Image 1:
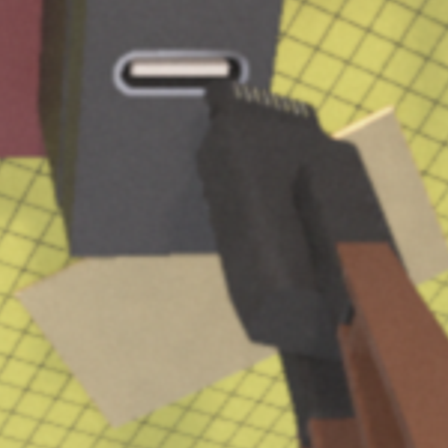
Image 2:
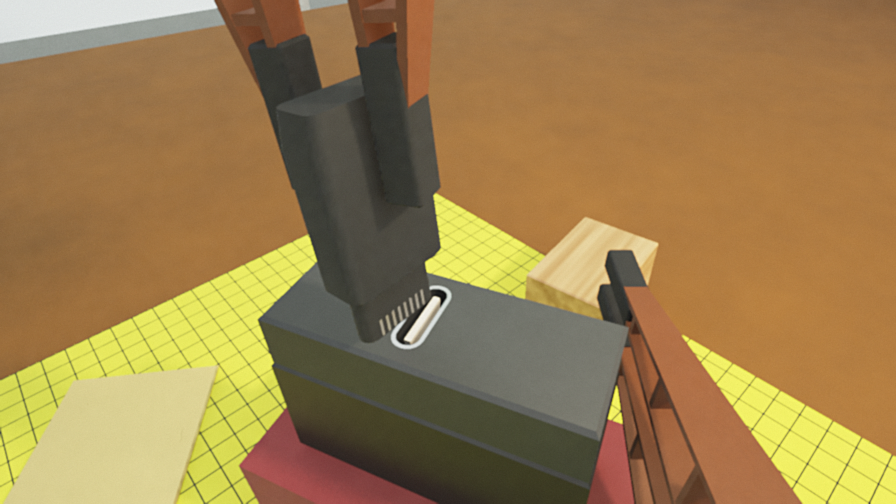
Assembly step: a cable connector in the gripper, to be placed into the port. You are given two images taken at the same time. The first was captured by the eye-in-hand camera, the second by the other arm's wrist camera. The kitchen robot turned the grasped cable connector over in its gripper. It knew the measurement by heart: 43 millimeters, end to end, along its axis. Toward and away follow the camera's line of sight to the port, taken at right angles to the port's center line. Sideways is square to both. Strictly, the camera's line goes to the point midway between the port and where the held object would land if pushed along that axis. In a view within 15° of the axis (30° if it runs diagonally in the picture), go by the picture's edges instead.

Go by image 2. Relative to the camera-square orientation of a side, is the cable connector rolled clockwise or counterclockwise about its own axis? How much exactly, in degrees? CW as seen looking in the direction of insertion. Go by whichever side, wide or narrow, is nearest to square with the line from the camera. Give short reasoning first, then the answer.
Across its leading end, its midline runs from [362, 342] to [427, 292]
Square to the camera, that would run from [352, 326] to [440, 305]
So it's rolled about 35° counterclockwise
Answer: counterclockwise, 35°
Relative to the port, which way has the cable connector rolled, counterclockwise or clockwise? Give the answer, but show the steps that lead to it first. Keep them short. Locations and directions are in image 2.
Across its leading end, its midline runs from [362, 342] to [427, 292]
Matched to the port, that would run from [372, 346] to [417, 289]
So it's rolled about 17° clockwise
Answer: clockwise
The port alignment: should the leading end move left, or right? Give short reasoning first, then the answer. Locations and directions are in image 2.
Leading end at [396, 316], port at [422, 315]
Gap along the axis ≈ 8.5 mm
Pushed straight in, it lands at [400, 346]
Its miss has a component of 25.2 px left
Scale that way ≈ 4.87 px/mm
Offset = 25.2 / 4.87 = 5.2 mm
Answer: right
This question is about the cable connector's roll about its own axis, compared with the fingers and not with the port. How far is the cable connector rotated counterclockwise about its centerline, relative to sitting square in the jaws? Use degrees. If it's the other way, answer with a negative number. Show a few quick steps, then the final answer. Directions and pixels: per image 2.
Across its leading end, its midline runs from [362, 342] to [427, 292]
Square in the fingers, that would run from [372, 346] to [417, 289]
So it's rolled about 17° clockwise
Answer: -17
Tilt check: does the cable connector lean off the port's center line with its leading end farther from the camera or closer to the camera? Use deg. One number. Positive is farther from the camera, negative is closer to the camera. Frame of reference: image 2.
-5
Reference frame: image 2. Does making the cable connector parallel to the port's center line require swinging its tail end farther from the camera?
no
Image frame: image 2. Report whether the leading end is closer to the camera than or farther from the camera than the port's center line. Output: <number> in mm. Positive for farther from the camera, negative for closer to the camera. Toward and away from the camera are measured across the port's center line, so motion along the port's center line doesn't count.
-7.9
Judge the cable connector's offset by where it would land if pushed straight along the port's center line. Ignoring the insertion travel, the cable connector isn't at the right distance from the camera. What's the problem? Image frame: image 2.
It's too close to the camera.
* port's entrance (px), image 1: [181, 72]
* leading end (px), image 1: [260, 102]
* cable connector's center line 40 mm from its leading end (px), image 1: [327, 309]
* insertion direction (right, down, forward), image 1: [-0.03, -0.55, 0.83]
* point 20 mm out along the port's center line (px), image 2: [415, 240]
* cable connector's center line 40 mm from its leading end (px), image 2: [350, 111]
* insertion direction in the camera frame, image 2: [0.03, 0.79, 0.62]
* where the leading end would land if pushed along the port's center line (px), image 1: [245, 72]
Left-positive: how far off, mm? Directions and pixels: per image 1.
-8.3 mm
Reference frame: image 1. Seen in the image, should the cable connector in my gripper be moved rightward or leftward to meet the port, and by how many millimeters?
Leftward, 8.3 mm
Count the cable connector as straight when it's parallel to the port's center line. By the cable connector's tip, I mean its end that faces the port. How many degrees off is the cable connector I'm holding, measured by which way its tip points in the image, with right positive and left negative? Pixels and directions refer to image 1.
4°
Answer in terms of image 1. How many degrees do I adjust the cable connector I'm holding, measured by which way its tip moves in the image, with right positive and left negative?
-4°
